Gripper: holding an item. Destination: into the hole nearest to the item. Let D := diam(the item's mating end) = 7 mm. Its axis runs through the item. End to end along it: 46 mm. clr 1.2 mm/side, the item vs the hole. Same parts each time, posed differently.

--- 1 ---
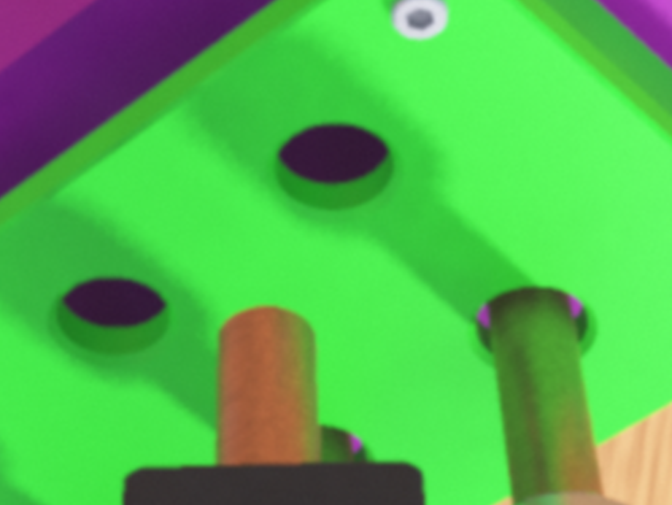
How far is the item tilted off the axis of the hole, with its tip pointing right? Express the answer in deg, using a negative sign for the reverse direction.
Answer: 0.0
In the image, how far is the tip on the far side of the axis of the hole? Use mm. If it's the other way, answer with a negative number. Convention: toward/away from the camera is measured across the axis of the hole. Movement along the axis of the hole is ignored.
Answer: -0.2
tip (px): (266, 329)
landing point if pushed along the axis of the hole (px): (265, 173)

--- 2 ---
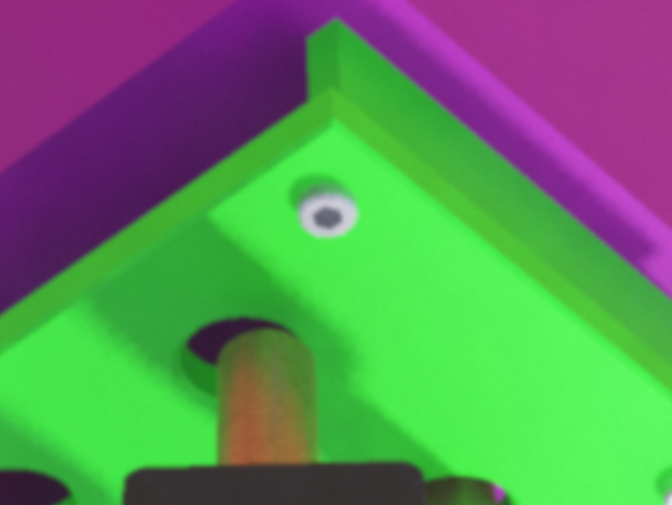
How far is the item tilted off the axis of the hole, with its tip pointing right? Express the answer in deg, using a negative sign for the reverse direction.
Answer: 0.2
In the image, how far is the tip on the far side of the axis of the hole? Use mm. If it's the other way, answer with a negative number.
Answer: -4.8
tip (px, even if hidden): (266, 356)
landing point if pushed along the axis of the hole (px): (266, 321)

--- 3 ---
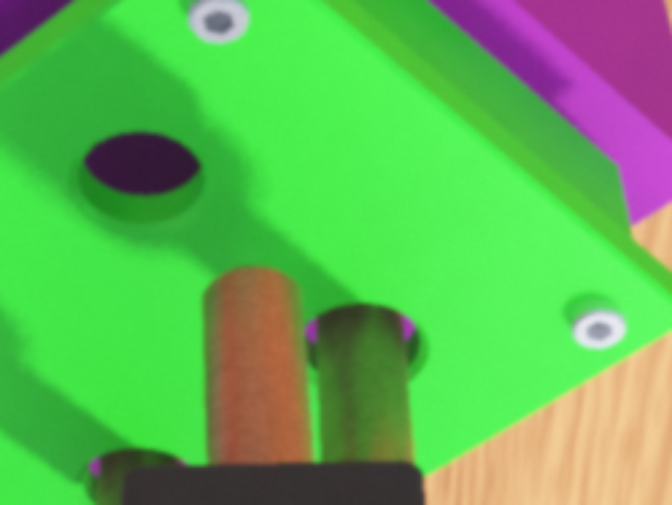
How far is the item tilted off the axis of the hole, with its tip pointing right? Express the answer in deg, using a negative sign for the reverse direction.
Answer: -2.8
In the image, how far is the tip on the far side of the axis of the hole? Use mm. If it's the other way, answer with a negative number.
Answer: 0.5
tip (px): (251, 287)
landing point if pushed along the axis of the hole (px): (251, 193)
